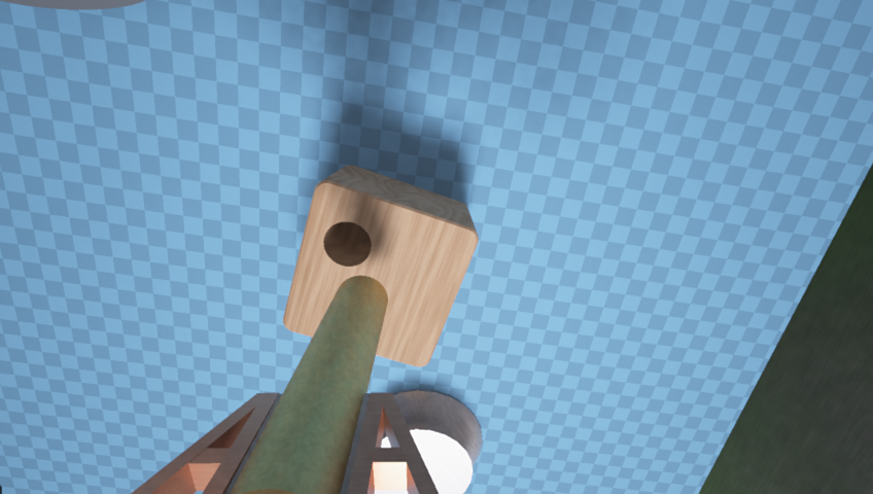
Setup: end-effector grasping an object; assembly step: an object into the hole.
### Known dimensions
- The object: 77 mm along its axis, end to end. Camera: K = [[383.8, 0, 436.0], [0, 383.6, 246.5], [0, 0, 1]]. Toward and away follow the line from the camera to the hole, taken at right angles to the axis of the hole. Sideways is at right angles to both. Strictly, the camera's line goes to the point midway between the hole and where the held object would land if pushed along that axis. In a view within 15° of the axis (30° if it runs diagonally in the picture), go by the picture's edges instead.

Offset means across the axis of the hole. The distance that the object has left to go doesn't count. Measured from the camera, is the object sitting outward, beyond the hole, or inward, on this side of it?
Outward
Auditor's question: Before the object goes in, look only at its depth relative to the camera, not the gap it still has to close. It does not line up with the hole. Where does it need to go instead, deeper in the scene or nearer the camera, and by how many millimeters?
Nearer the camera, 7.1 mm
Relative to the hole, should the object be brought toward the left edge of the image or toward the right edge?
It should be brought toward the left edge.
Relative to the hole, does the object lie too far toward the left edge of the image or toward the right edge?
It lies too far toward the right edge.
